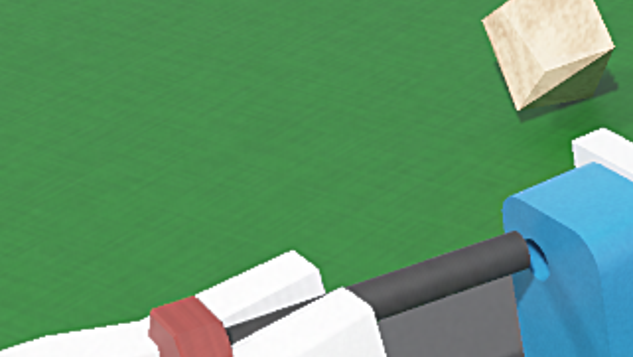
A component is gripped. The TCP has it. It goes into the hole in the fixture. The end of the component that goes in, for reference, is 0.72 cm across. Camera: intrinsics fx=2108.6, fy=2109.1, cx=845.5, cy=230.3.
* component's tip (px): (519, 250)
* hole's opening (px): (535, 259)
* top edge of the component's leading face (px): (512, 230)
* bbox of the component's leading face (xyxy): [509, 230, 530, 269]
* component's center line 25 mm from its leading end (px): (391, 294)
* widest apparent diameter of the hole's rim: 46 px
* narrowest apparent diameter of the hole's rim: 20 px
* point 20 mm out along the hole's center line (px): (439, 303)
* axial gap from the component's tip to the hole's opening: 2.7 mm
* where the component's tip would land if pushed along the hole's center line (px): (532, 244)
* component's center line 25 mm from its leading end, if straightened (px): (396, 305)

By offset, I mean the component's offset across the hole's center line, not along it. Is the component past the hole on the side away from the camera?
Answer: No

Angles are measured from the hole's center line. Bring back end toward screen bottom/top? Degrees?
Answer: Toward screen bottom, 5°

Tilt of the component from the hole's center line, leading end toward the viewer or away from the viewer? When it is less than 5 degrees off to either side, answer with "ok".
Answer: ok
